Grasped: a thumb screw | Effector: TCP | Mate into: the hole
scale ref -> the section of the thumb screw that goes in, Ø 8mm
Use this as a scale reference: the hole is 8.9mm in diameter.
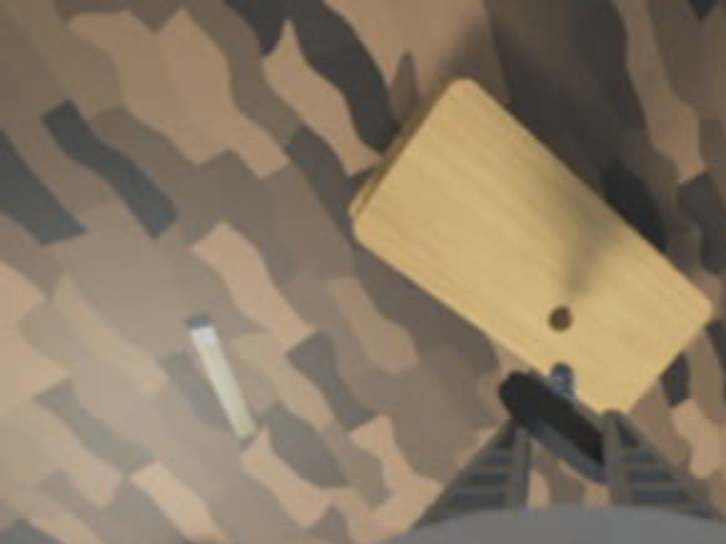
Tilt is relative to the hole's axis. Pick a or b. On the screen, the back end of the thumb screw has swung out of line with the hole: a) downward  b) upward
b
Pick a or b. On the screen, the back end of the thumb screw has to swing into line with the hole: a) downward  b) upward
a
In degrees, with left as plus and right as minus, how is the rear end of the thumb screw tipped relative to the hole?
+17°
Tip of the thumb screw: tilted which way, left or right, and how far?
17° to the right
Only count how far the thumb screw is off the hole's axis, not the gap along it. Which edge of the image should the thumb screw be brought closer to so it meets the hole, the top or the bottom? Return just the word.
top
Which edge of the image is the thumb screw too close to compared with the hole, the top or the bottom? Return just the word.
bottom
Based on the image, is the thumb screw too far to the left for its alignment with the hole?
Yes
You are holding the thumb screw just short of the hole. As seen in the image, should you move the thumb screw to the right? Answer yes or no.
Yes
